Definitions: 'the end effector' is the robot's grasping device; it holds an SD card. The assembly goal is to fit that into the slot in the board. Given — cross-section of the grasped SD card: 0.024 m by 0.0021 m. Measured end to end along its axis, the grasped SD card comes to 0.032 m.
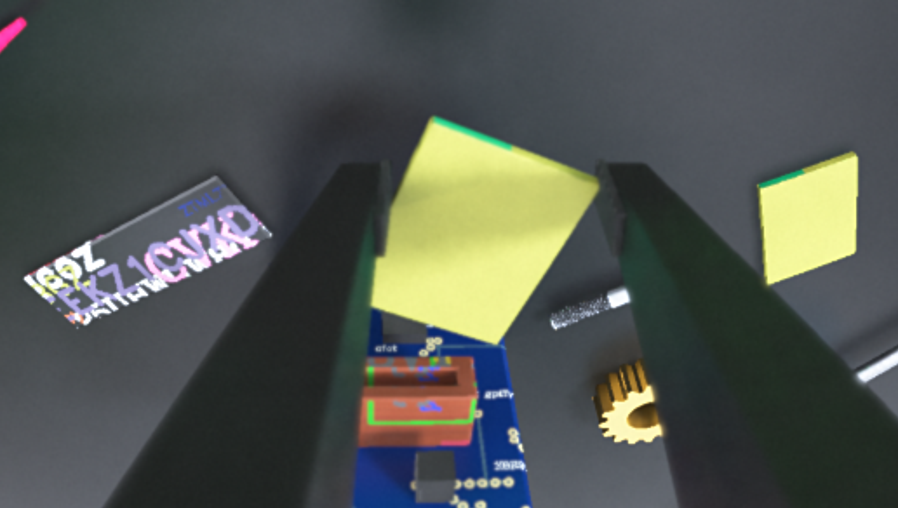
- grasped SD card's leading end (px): (423, 318)
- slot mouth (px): (380, 377)
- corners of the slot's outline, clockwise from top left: (303, 369), (456, 368), (458, 383), (302, 384)
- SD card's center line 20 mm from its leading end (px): (479, 220)
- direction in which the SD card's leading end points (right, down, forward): [-0.40, 0.79, 0.47]
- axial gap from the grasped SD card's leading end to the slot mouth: 15.2 mm
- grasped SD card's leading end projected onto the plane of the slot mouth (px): (418, 380)
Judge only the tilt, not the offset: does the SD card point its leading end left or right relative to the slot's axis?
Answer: left
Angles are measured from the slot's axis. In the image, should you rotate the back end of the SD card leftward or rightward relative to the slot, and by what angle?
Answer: Leftward, 20°
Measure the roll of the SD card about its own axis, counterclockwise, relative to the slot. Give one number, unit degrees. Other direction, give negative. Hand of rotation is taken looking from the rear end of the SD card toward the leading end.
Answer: -5
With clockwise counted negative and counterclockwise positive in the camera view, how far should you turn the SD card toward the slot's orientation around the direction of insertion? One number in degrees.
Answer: +5°
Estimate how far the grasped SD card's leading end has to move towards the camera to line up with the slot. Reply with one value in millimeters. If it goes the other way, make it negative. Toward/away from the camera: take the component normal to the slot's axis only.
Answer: -0.3
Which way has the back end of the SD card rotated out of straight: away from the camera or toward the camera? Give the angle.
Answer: Away from the camera, 3°
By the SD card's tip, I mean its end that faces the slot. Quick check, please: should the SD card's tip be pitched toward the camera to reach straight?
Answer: No
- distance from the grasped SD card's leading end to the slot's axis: 6.2 mm
